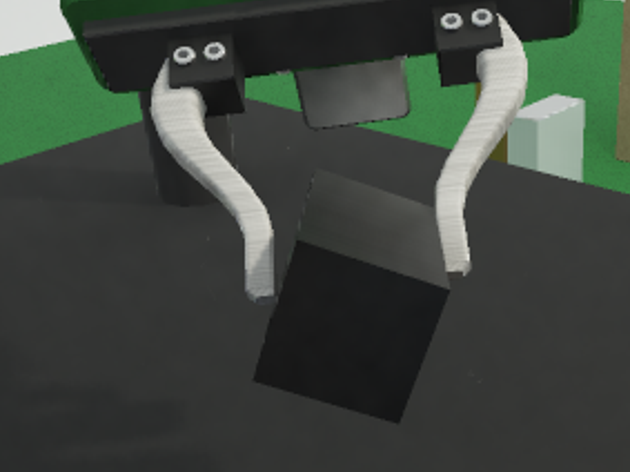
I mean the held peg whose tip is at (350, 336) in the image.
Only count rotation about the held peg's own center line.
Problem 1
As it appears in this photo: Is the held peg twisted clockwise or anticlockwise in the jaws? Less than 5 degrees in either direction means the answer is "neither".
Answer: Clockwise
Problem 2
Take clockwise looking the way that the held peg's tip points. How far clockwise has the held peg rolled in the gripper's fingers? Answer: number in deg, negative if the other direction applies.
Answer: -27
